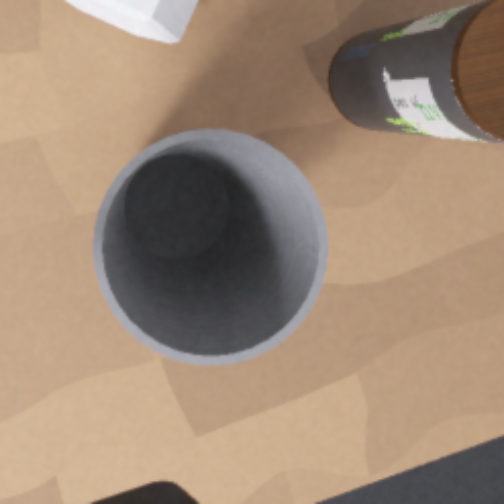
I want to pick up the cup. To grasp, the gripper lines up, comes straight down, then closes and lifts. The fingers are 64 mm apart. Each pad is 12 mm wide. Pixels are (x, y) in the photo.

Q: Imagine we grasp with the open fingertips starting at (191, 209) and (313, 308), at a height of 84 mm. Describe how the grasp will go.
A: It's held firmly, and lifts cleanly.
